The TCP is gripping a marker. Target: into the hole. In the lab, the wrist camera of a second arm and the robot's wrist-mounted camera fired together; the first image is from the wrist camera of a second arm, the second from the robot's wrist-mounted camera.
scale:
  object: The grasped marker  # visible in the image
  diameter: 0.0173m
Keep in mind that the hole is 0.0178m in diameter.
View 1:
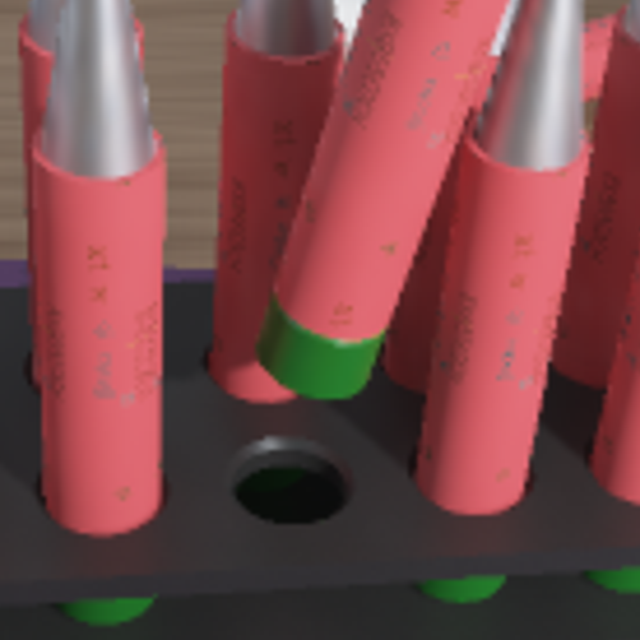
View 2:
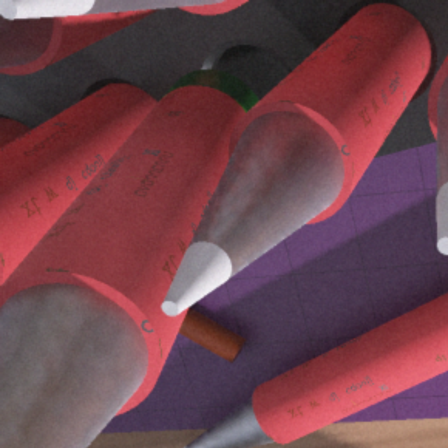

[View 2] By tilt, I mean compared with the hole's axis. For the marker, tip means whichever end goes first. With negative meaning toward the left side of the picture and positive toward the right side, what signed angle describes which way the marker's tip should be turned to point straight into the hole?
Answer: +11°
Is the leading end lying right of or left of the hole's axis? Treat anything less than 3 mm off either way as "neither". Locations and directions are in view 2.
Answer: neither
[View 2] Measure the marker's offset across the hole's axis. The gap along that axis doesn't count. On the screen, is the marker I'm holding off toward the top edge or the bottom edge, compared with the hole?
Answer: top
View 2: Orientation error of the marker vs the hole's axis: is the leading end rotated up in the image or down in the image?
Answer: Down
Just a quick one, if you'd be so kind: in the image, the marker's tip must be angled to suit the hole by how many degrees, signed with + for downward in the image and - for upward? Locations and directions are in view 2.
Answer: -2°
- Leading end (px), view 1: (310, 365)
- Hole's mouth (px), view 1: (290, 480)
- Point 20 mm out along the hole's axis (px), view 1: (298, 379)
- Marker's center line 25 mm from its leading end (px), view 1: (357, 228)
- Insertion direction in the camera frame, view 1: [-0.10, 0.68, 0.73]
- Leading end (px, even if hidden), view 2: (216, 117)
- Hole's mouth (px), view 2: (250, 92)
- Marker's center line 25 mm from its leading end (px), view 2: (187, 163)
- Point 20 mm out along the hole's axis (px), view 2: (213, 124)
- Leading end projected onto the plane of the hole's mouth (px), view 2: (256, 83)
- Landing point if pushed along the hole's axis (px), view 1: (301, 474)
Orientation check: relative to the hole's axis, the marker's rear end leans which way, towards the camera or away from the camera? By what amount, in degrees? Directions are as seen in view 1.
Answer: 1° away
